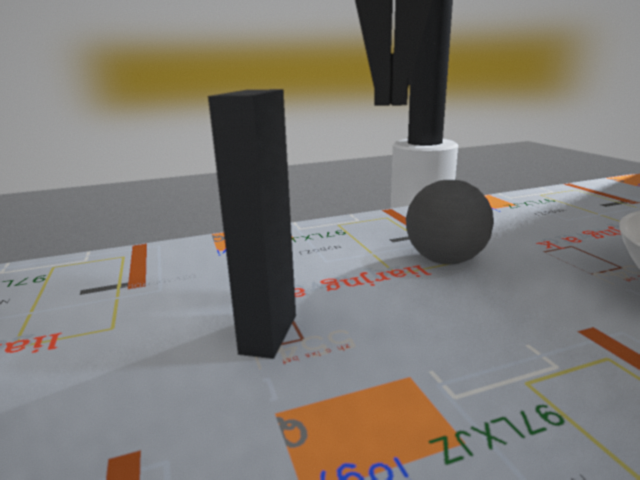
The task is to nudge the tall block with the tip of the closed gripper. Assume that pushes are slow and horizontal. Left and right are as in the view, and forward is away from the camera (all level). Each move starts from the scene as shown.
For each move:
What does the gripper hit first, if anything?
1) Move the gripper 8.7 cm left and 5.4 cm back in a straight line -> The tall block
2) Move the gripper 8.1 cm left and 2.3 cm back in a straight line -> The tall block
